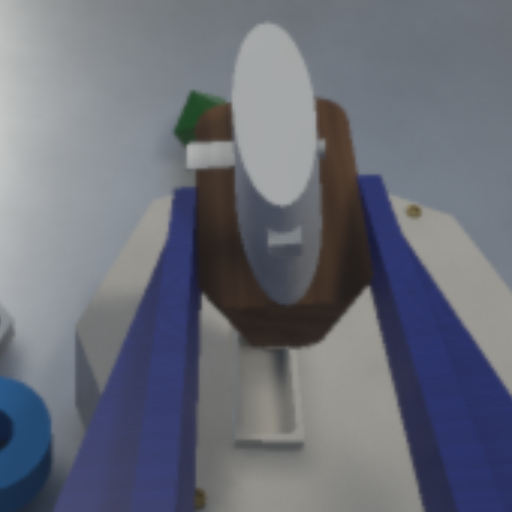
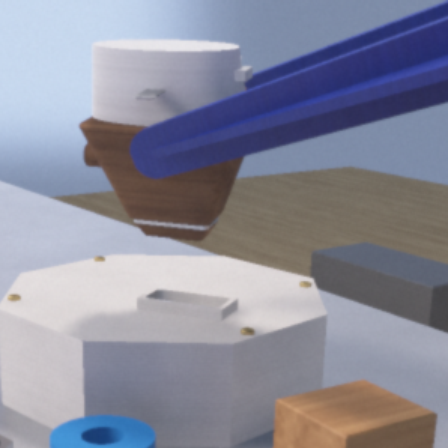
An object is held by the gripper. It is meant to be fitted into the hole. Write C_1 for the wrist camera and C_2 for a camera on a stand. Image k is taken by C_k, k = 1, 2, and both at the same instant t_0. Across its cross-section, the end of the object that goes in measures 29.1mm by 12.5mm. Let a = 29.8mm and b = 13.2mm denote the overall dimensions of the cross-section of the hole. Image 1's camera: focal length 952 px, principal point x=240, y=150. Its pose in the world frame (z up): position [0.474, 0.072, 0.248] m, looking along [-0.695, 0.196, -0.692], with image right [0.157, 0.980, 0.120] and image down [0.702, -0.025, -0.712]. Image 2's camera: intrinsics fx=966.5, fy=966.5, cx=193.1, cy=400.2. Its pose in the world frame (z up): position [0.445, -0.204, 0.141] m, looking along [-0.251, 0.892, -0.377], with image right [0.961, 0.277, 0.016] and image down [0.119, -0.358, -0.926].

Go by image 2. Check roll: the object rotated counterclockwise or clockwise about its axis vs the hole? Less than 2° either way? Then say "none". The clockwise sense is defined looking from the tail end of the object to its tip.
none
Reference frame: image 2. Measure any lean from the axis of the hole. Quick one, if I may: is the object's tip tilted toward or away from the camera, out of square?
Away
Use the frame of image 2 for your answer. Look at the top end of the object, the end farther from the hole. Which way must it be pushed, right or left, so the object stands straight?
Right
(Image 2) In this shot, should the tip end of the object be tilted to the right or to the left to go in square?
It should be tilted to the left.
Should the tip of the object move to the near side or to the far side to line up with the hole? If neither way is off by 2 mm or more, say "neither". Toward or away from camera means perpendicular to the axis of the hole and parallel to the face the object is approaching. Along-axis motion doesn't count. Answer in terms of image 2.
Near side
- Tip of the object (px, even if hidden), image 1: x=283, y=309
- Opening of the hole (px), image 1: x=266, y=379
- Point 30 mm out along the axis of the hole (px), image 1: x=284, y=308
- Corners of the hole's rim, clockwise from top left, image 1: x=238, y=329, x=287, y=331, x=296, y=434, x=242, y=433
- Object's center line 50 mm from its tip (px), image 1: x=276, y=160
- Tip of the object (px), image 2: x=177, y=233
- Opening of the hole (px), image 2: x=187, y=297
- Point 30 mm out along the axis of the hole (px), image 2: x=188, y=216
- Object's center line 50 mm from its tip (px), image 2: x=167, y=92
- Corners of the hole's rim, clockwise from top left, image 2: x=143, y=297, x=158, y=288, x=232, y=298, x=218, y=307
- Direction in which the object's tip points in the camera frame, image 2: [0.06, 0.85, 0.52]
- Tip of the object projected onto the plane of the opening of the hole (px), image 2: x=176, y=295
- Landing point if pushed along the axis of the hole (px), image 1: x=269, y=362
